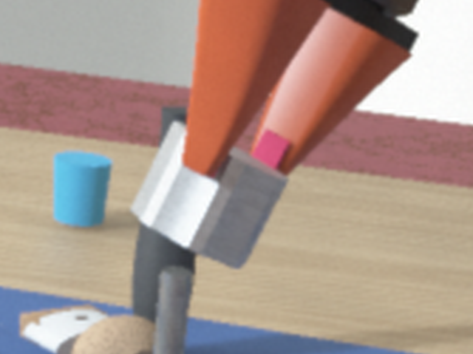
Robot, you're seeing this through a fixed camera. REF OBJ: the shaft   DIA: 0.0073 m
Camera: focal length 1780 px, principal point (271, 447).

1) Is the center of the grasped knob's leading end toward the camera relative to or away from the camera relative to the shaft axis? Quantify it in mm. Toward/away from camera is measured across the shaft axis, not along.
Hard to tell from this view: somewhere between 5 mm away and 15 mm away. A closer look or another angle would help.
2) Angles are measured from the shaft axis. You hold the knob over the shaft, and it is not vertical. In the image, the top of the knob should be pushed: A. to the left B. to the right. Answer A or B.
A
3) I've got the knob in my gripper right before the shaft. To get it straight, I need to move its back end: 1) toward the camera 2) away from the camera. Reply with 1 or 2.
1
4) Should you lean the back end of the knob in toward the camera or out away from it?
toward
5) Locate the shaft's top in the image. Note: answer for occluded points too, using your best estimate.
(177, 271)
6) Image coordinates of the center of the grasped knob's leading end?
(188, 239)
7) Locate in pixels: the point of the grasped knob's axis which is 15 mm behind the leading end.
(217, 182)
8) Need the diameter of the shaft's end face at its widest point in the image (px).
32
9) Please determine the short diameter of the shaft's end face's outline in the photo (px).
9
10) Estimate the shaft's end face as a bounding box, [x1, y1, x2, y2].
[161, 266, 192, 276]
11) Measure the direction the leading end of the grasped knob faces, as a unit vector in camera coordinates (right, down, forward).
[-0.46, 0.86, 0.21]
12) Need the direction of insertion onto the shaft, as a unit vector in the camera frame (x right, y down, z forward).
[-0.12, 0.92, 0.37]
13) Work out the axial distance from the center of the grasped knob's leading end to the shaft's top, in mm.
6
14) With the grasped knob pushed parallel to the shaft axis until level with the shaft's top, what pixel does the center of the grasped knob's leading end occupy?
(185, 263)
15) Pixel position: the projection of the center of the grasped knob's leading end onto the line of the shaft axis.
(179, 247)
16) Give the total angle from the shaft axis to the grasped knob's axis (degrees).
22
